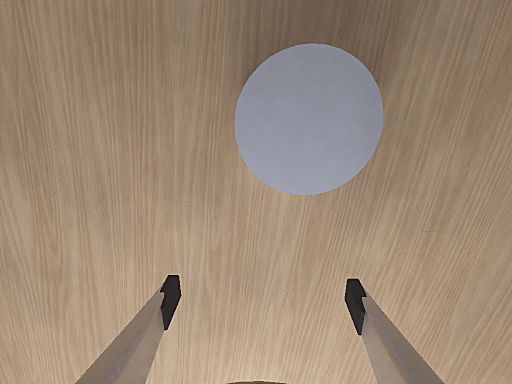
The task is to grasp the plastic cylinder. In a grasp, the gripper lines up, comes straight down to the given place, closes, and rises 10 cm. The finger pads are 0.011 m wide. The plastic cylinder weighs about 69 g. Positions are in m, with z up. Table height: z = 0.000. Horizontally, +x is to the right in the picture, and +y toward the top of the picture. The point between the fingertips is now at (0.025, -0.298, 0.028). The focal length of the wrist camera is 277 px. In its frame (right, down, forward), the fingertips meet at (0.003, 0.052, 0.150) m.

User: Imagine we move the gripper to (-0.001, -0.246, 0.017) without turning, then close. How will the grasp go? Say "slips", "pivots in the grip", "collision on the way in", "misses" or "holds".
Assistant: collision on the way in

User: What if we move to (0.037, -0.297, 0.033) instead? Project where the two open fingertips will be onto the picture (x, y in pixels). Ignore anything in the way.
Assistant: (200, 291) and (372, 295)

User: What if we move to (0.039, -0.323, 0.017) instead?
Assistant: (212, 308) and (360, 312)
